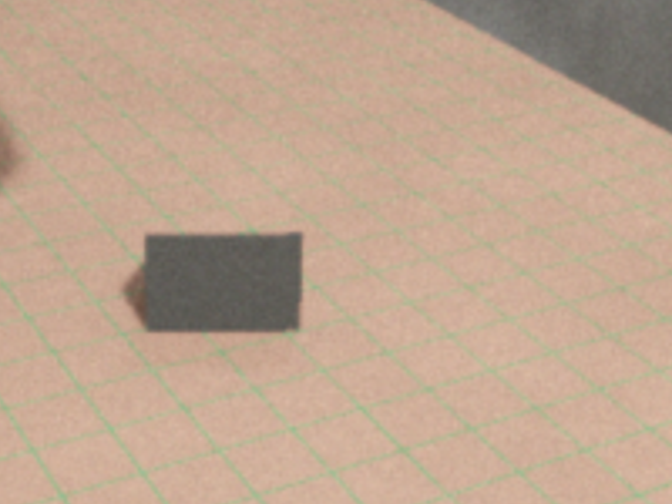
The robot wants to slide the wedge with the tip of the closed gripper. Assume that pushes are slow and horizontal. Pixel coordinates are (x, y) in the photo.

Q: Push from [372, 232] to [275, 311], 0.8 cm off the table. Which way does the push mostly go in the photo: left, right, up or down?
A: left

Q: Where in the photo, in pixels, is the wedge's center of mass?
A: [223, 270]

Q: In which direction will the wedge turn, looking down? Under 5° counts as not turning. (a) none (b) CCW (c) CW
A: c
